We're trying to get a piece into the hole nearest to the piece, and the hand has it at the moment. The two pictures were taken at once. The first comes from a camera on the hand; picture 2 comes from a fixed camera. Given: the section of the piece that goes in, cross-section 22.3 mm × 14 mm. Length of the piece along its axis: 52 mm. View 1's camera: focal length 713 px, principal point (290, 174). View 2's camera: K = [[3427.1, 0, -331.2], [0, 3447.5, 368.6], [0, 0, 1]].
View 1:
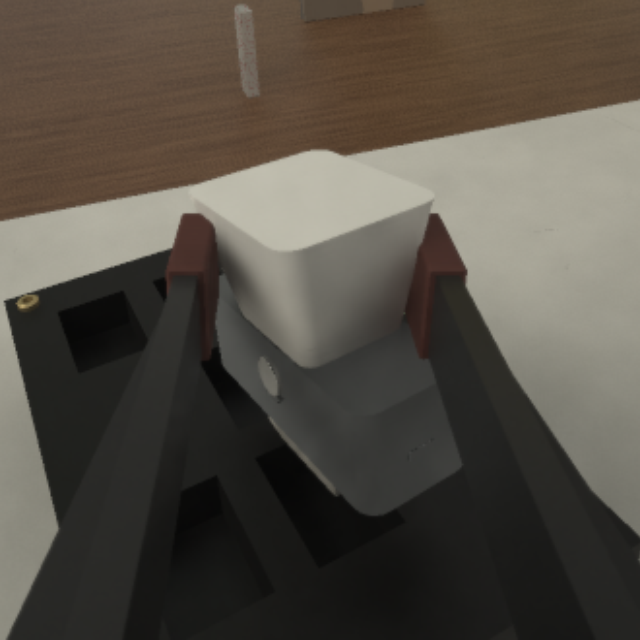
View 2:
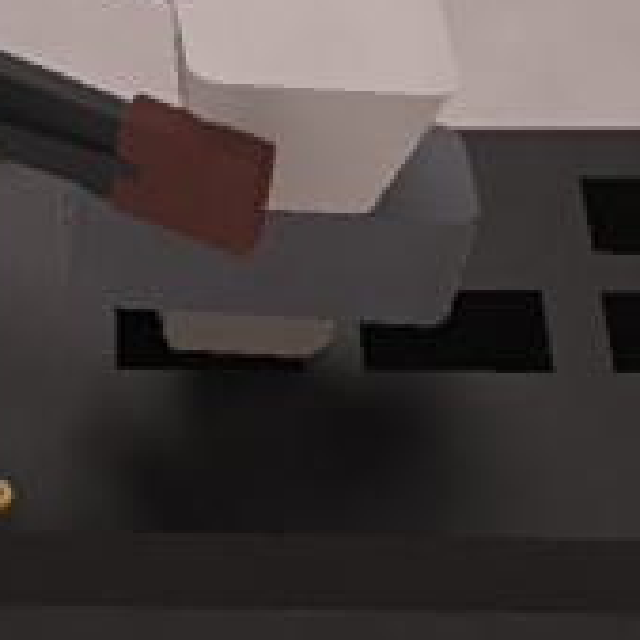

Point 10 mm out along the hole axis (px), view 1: (323, 449)
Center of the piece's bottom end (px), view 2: (235, 323)
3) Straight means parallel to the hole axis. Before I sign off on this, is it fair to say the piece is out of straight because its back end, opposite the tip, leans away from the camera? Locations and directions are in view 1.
Yes
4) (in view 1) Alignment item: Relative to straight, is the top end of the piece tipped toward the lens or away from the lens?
The top end is tipped 7.4° away from the lens.
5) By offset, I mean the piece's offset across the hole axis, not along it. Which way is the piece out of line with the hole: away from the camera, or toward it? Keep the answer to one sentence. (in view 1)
It is out of line away from the camera.
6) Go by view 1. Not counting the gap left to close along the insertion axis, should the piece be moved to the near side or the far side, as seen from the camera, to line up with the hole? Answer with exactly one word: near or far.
near
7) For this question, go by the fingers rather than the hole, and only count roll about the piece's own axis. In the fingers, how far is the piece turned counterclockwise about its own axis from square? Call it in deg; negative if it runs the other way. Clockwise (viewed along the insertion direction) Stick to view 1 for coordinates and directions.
29.6
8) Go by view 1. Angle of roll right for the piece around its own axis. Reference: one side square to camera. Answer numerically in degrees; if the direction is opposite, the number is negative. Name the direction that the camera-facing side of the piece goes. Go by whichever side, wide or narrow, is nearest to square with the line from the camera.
29.4
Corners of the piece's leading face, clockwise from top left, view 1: (281, 437), (331, 411), (390, 466), (335, 496)
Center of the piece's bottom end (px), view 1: (333, 450)
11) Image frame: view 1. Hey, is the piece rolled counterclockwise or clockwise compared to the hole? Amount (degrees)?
4.6 degrees counterclockwise
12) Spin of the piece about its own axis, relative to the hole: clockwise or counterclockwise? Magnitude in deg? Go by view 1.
4.6 degrees counterclockwise
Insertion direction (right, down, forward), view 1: [0.06, 0.88, 0.46]
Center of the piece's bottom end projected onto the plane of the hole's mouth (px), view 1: (334, 466)
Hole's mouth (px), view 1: (326, 488)
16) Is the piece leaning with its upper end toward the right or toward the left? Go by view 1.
Its upper end is leaning toward the left.
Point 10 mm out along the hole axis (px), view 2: (210, 272)
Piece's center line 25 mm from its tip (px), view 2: (270, 182)
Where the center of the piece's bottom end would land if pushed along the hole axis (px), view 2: (234, 346)
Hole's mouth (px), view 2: (207, 328)
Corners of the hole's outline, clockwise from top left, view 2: (114, 287), (298, 288), (304, 370), (115, 368)
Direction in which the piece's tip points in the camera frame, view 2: [-0.07, 0.73, 0.68]
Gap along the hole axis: 4 mm
